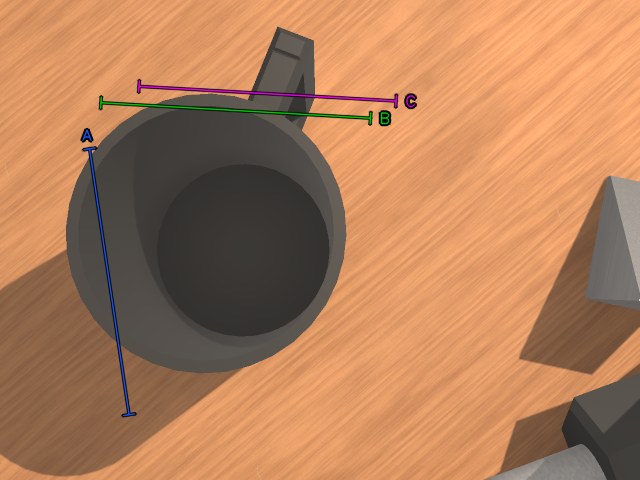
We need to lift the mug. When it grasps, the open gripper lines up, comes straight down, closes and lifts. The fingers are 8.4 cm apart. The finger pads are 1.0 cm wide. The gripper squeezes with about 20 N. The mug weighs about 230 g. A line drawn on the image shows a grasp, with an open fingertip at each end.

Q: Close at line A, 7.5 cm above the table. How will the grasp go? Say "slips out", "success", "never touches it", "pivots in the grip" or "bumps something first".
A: slips out
